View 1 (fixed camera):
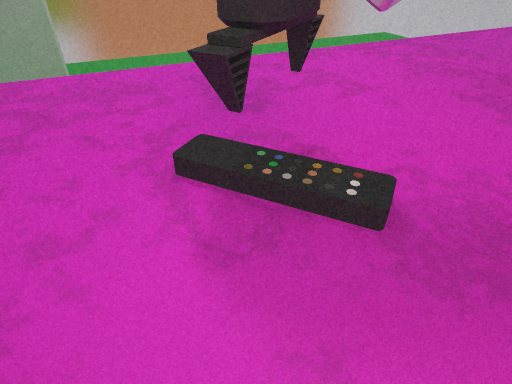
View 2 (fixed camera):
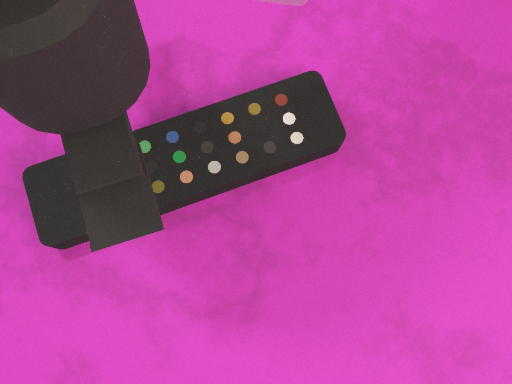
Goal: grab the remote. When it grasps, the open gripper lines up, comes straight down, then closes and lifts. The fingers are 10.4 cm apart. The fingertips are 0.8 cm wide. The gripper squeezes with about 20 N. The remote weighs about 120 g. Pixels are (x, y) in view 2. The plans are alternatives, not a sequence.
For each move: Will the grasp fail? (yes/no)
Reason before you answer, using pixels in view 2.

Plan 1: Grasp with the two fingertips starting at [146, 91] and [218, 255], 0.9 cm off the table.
Way in: clear.
The fingers overlap it by 0.9 cm from their tips.
Width at the pads: 4.6 cm
Once gripped, the pads press on it head-on.
Weight: about 120 g
Center of mass: [188, 159], 0.6 cm horizontally from the middle of where it's gripped
The pads can hold that.
Answer: no

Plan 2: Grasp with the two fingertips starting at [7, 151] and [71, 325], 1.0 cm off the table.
Way in: clear.
The fingers overlap it by 0.8 cm from their tips.
They only catch its edge, so the first finger pushes it aside.
Answer: yes

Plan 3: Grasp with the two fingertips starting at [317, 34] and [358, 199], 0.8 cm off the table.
Way in: clear.
The fingers overlap it by 1.1 cm from their tips.
They meet a corner or a slope.
That's too steep for friction to hold.
Answer: yes
